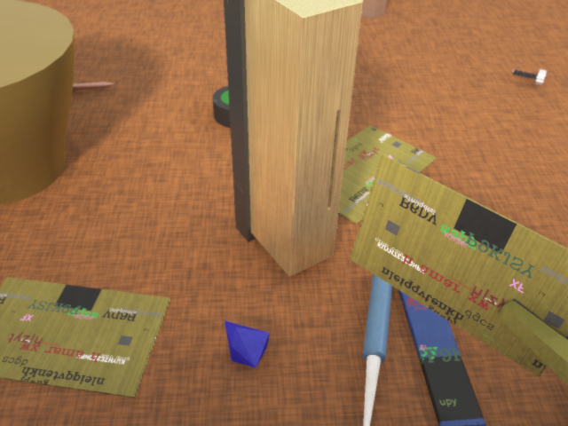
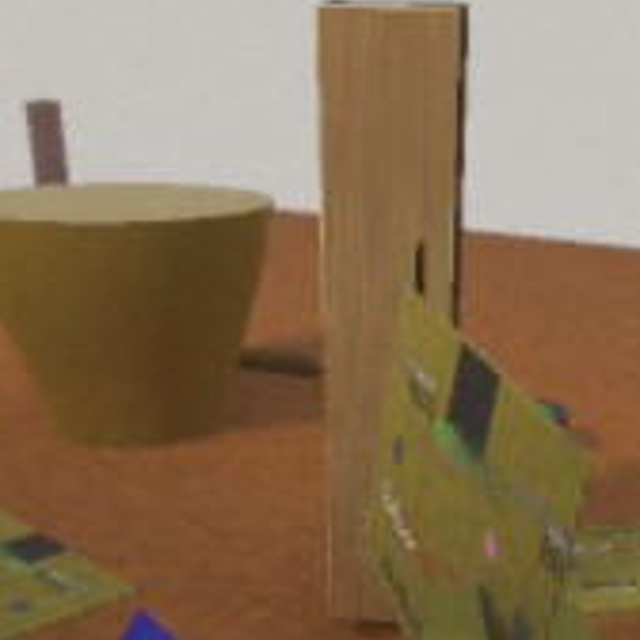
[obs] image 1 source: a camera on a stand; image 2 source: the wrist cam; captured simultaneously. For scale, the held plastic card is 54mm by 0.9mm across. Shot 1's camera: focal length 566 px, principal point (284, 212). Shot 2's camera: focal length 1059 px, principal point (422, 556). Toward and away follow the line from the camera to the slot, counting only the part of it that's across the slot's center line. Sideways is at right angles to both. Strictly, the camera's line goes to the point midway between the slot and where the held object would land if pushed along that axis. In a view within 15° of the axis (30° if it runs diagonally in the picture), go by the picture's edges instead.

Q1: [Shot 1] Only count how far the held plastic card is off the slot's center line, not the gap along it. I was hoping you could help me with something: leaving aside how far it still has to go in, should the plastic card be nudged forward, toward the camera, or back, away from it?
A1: back
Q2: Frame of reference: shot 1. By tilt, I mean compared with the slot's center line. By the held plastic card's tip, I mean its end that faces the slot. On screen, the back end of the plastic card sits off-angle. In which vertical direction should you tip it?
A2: Down
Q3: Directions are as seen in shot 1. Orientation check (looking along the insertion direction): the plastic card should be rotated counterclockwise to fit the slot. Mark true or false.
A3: True
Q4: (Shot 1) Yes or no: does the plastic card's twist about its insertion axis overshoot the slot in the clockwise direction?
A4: Yes
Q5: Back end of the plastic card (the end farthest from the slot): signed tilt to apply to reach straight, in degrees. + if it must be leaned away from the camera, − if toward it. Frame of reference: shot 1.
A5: -13°
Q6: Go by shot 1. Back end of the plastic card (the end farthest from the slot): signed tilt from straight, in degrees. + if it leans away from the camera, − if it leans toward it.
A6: 13°
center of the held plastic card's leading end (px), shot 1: (364, 210)
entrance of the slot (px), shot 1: (333, 163)
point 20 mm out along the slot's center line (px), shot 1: (362, 188)
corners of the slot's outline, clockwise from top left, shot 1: (337, 111), (340, 110), (330, 207), (327, 209)
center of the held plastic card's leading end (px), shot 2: (383, 422)
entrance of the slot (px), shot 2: (418, 370)
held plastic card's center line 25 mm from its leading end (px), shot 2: (416, 471)
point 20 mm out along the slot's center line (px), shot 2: (415, 397)
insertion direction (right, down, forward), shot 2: [0.03, -0.43, 0.90]
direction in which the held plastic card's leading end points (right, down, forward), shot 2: [-0.27, -0.46, 0.85]
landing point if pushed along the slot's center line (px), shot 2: (392, 381)
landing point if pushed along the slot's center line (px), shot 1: (322, 172)
